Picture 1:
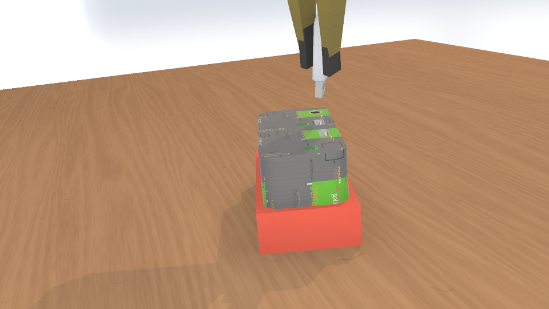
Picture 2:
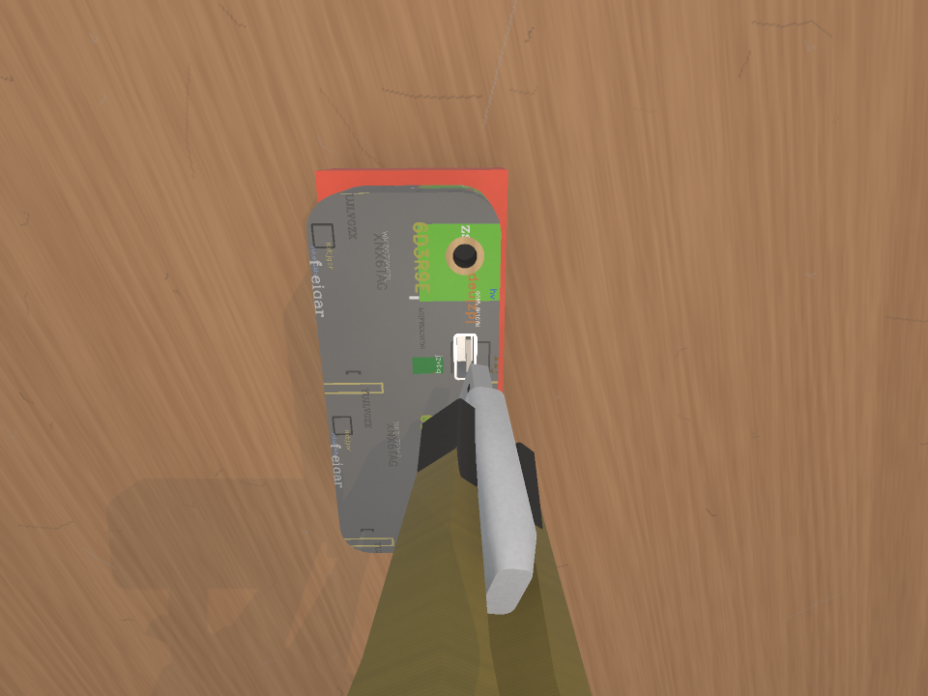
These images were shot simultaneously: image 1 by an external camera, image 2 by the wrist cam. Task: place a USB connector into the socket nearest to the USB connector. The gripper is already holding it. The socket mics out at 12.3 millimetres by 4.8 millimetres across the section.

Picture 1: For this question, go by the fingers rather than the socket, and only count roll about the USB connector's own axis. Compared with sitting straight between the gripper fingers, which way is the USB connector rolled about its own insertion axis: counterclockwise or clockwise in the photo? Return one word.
counterclockwise
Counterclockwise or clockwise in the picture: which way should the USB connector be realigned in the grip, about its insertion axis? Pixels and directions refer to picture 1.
clockwise
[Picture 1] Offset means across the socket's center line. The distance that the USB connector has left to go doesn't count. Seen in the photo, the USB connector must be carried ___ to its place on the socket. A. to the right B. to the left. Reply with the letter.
B
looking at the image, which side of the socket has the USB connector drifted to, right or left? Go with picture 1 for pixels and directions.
right
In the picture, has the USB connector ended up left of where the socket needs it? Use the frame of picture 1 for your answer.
No
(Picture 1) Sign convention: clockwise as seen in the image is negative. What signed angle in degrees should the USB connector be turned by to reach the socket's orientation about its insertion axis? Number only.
15
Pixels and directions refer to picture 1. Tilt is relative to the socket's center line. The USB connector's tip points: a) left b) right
a
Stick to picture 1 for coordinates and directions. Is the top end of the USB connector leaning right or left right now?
Right
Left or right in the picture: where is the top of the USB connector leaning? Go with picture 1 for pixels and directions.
Right
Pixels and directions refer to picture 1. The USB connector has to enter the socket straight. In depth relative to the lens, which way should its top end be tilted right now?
Away from the lens
